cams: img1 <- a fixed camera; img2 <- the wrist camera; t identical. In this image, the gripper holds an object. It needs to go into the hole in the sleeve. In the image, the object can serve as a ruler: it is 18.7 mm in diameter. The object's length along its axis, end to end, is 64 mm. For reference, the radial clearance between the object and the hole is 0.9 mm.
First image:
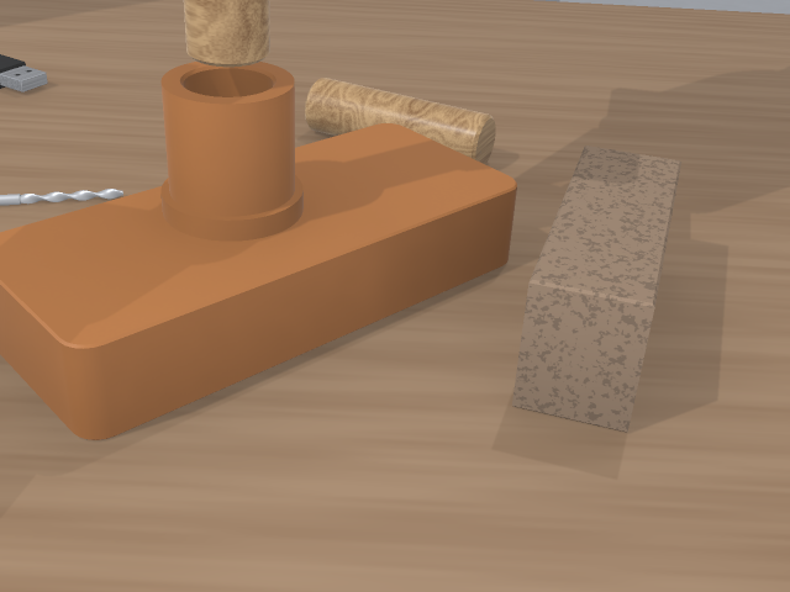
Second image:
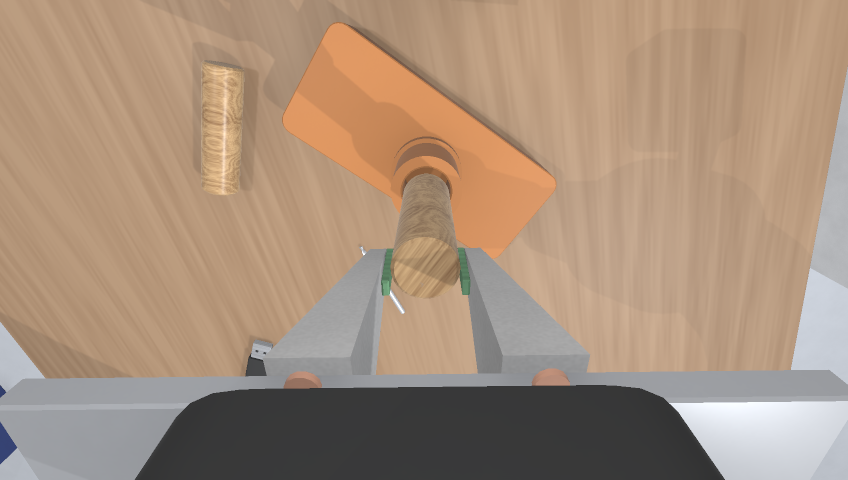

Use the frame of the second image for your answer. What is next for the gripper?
It's lined up and straight, so guide it straight in.
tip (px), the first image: (228, 54)
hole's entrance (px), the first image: (228, 80)
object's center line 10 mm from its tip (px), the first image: (227, 10)
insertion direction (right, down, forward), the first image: [-0.05, 0.85, 0.52]
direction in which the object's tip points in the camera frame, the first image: [-0.05, 0.85, 0.52]
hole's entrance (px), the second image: (426, 191)
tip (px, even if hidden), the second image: (426, 195)
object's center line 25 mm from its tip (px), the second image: (426, 217)
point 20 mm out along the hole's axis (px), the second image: (426, 207)
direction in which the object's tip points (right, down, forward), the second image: [0.00, -0.42, 0.91]
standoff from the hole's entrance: 6.0 mm
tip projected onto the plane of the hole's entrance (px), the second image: (426, 190)
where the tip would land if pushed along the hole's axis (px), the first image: (229, 80)
